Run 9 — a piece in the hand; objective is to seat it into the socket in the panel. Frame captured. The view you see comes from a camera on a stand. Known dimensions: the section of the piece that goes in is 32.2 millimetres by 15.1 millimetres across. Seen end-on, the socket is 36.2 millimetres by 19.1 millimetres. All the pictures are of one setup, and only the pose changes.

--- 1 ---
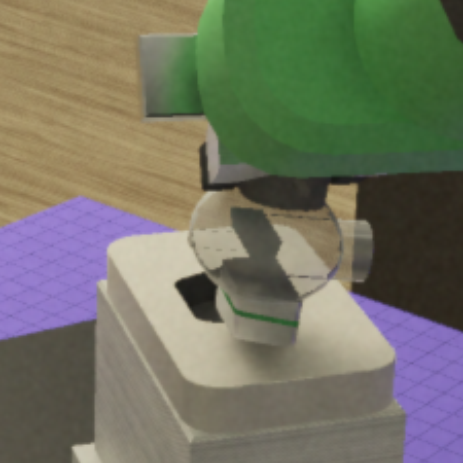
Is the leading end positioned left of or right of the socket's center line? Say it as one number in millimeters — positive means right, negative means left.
8.3
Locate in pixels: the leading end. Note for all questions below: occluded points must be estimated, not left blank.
[251, 322]

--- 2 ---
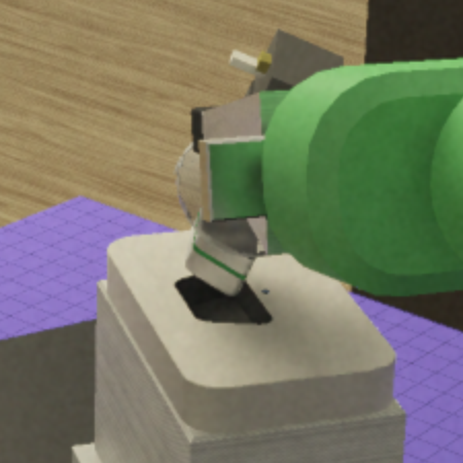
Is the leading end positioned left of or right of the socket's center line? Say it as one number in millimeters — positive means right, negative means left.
-2.0
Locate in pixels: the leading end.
[213, 259]

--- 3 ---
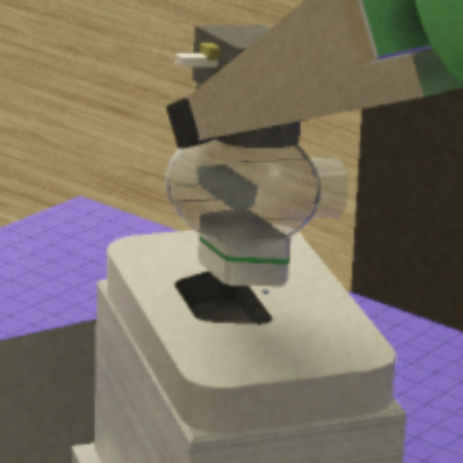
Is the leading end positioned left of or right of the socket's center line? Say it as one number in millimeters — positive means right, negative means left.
4.5
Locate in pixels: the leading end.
[238, 271]

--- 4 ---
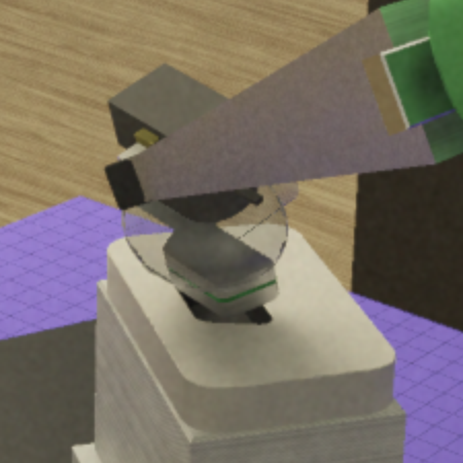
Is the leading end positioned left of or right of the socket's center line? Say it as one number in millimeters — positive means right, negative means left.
-0.3
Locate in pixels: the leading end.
[218, 286]
